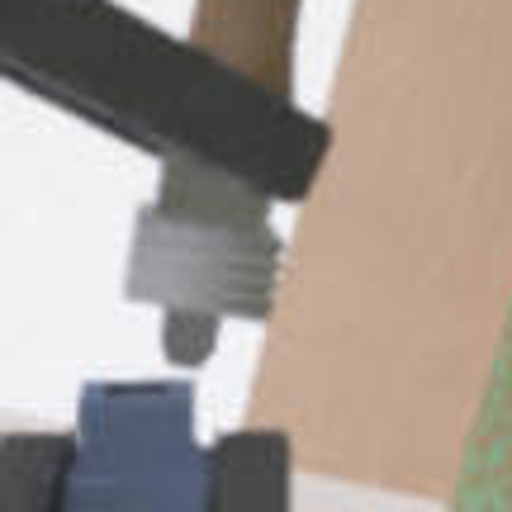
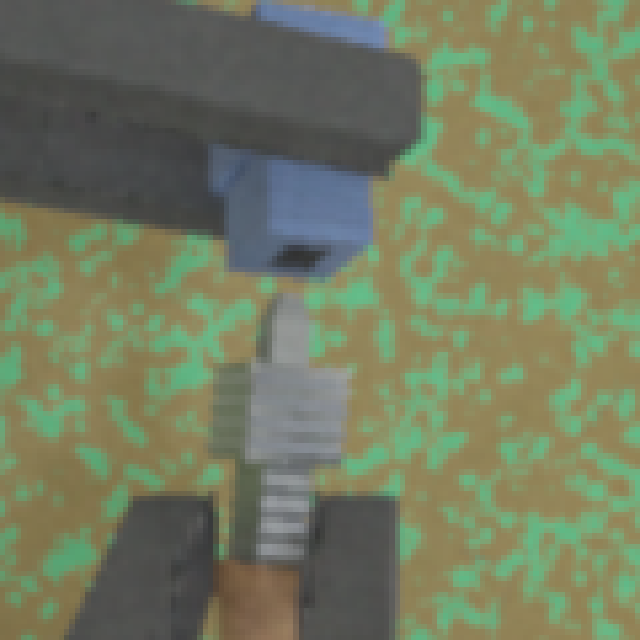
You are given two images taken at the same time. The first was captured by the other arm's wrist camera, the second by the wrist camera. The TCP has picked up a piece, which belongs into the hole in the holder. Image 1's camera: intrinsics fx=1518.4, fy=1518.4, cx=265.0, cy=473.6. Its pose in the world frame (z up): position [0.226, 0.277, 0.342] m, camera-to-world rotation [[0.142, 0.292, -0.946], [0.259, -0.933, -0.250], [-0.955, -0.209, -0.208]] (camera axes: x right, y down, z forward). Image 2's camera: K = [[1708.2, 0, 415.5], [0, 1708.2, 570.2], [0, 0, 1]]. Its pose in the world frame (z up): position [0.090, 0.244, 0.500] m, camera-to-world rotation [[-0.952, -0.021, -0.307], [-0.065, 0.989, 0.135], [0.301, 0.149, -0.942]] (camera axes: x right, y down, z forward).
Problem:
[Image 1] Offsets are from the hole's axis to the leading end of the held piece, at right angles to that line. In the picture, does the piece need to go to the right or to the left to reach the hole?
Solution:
It needs to go to the left.

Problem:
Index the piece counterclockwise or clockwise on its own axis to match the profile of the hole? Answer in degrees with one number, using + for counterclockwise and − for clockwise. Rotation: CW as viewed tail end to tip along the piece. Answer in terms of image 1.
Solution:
-3

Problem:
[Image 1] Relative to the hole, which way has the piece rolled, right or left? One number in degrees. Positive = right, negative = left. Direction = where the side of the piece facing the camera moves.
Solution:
3

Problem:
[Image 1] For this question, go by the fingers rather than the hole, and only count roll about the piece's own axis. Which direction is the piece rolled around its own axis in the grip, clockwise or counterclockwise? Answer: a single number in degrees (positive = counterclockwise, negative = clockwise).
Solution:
-20

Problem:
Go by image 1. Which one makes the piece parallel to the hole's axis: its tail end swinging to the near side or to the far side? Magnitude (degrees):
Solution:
far side, 2°

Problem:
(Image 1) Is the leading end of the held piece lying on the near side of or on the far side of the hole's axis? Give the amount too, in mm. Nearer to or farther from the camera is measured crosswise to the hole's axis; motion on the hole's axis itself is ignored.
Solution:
far side, 0.5 mm

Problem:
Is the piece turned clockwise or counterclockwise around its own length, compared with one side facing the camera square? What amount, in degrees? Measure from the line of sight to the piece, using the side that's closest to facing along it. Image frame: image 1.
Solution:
Hard to tell from this view: probably between 17° clockwise and 22° counterclockwise. I'd look again from closer, or from another side.

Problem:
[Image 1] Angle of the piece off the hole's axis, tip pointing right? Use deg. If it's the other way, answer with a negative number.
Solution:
-12

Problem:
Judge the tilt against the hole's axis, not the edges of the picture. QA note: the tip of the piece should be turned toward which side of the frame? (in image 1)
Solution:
Right

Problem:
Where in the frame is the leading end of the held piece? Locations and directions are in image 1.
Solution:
(182, 366)

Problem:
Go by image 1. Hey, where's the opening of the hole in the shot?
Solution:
(137, 389)

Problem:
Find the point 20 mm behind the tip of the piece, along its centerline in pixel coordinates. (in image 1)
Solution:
(212, 203)

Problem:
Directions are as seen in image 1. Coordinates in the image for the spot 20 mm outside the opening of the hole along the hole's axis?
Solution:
(131, 222)

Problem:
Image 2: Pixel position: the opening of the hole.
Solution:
(298, 257)

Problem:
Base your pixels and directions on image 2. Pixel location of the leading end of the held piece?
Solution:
(287, 295)

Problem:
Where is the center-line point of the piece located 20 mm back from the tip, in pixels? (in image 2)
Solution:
(271, 478)

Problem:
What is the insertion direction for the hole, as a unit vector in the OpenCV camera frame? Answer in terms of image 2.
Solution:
[-0.02, -0.99, 0.13]

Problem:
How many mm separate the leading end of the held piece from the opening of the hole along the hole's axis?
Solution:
2.5 mm

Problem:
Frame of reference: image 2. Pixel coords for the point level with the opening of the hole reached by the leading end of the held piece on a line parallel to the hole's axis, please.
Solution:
(287, 273)

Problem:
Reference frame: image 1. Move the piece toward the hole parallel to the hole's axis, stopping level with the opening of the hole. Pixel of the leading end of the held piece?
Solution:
(183, 386)

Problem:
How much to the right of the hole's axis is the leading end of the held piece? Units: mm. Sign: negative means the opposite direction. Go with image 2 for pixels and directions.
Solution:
-1.2

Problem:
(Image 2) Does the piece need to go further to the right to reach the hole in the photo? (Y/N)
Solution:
Y
